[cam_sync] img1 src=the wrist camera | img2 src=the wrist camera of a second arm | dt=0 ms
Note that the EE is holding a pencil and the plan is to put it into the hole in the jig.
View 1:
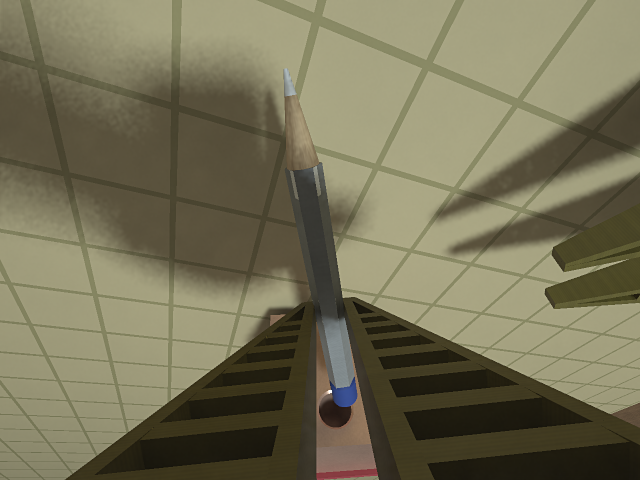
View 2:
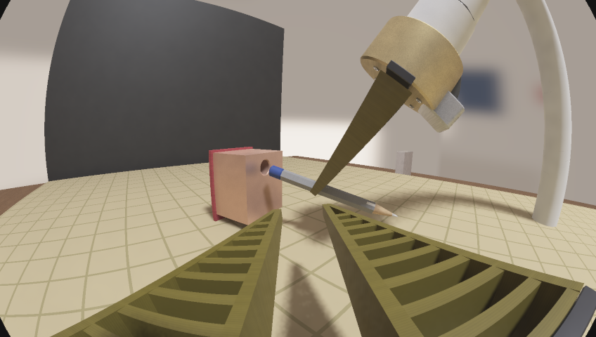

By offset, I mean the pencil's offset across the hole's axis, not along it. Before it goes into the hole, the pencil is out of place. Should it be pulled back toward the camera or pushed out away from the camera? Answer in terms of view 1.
Pulled back
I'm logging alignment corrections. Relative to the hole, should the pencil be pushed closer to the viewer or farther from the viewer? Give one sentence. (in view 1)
It should be pushed closer to the viewer.
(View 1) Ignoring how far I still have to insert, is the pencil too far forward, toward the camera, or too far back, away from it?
It's too far back.
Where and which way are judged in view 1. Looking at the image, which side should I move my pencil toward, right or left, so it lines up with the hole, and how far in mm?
Left, 3.5 mm
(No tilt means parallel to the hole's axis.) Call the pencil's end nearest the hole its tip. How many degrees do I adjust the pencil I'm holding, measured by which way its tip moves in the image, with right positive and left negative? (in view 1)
-13°
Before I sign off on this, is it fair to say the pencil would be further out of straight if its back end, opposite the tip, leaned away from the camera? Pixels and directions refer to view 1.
Yes
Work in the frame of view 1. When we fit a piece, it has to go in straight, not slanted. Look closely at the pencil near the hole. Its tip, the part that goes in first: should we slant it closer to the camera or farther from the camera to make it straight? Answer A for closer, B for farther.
B
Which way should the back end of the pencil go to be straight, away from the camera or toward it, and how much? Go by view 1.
Toward the camera, 12 degrees.
